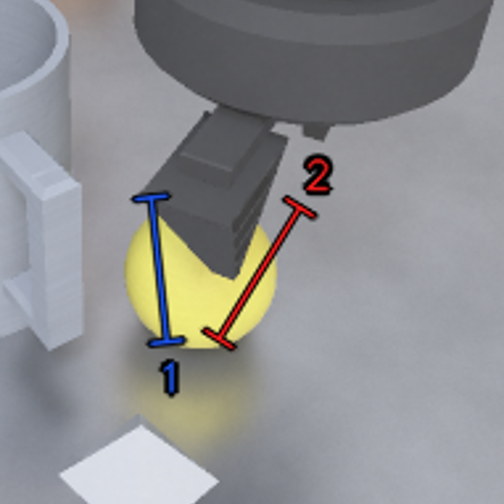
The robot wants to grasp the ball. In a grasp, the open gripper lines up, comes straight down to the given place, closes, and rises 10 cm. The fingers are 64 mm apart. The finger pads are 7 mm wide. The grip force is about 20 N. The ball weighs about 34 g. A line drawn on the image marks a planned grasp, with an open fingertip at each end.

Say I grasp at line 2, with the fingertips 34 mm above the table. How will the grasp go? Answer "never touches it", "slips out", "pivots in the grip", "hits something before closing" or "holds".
slips out
